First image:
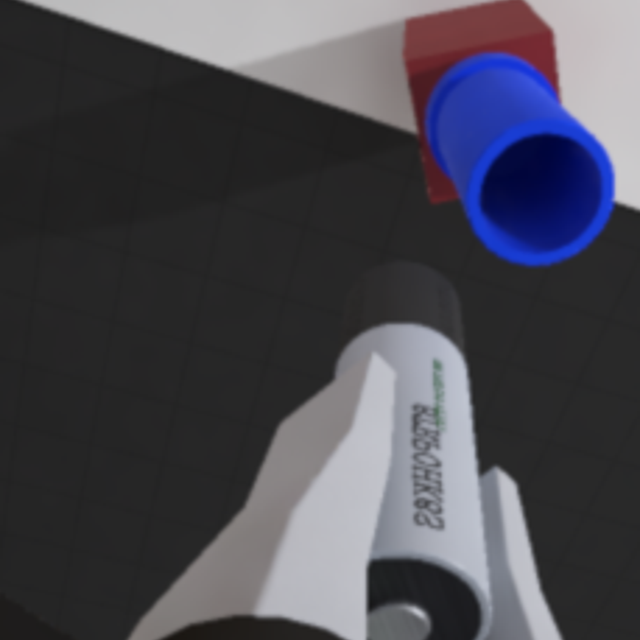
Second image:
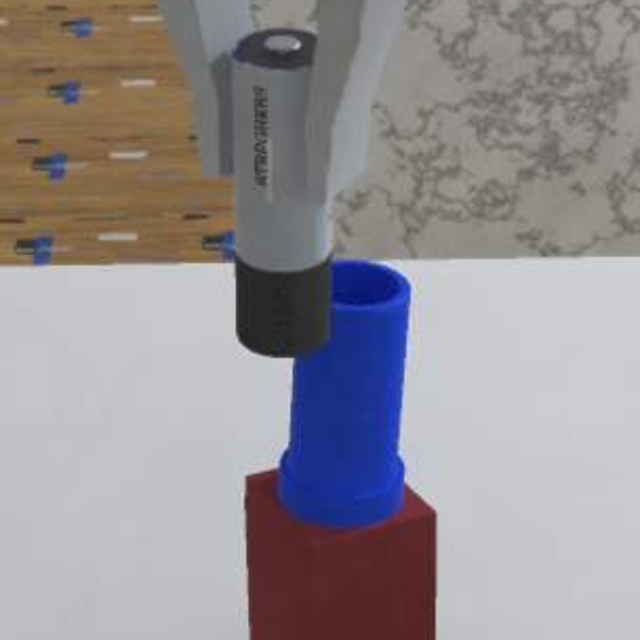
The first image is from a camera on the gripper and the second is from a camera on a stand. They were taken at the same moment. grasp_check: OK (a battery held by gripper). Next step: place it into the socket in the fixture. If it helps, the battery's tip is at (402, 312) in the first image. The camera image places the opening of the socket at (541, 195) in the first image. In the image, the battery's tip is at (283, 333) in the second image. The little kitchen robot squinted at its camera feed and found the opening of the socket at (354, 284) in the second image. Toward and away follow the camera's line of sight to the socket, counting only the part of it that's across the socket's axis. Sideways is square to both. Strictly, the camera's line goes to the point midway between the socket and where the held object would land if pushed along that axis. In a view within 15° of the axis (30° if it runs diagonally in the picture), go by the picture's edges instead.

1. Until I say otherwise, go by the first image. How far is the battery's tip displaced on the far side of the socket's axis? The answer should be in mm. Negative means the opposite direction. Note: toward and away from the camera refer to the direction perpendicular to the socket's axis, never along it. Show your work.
The first image: tip at (402, 312), socket at (541, 195)
The second image: tip at (283, 333), socket at (354, 284)
Let g be the gap along the axis, d the offset away from the first image's camera, and s the offset to the right in the first image
s ≈ -30.2 mm
In the first image it looks 2.9 mm out along the axis: 0.37 g + 0.89 d + 0.25 s = 2.9
In the second image it looks -11.9 mm out along the axis: 0.89 g - 0.34 d + 0.3 s = -11.9
Solving: g = 1.1 mm, d = 11.3 mm
So: 11.3
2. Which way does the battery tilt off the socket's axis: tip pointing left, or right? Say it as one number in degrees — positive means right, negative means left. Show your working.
Tip at (402, 312)
50 mm back along its center line: (399, 498)
If it were straight, that would be at (427, 478)
The difference has a component of 34.0 px left
At about 7.6 px/mm, that's 34.0 / 7.6 = 4.5 mm
Its rear end leans asin(4.5 / 50) = 5° that way, so its tip points right
So: 5
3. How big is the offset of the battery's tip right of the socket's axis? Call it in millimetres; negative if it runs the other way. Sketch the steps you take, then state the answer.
Tip at (402, 312), socket at (541, 195)
Gap along the axis ≈ 1.0 mm
Pushed straight in, it lands at (402, 310)
Its miss has a component of 169.9 px left
Scale that way ≈ 5.62 px/mm
Offset = 169.9 / 5.62 = 30.2 mm
So: -30.2
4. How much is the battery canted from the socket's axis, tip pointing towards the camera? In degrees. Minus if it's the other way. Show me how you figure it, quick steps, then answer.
Tip at (402, 312)
50 mm back along its center line: (399, 498)
If it were straight, that would be at (427, 478)
The difference has a component of 10.0 px away from the camera
At about 6.28 px/mm, that's 10.0 / 6.28 = 1.6 mm
Its rear end leans asin(1.6 / 50) = 2° that way, so its tip points towards the camera
So: 2
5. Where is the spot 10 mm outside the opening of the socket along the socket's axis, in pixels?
(554, 214)
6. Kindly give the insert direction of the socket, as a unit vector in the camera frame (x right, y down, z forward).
[-0.08, -0.45, 0.89]
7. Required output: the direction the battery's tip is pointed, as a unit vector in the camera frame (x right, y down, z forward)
[-0.01, -0.51, 0.86]
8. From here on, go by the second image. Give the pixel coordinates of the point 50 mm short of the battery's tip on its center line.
(282, 133)
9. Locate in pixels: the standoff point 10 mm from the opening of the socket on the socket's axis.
(357, 245)
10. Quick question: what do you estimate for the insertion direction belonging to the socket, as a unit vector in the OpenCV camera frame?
[-0.04, 0.89, 0.46]
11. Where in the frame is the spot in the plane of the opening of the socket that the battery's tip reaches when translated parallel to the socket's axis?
(283, 337)
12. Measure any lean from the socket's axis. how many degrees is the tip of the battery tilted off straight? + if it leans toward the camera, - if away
-5°
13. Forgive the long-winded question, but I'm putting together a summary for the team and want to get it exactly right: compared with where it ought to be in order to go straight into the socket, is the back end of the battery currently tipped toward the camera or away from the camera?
Toward
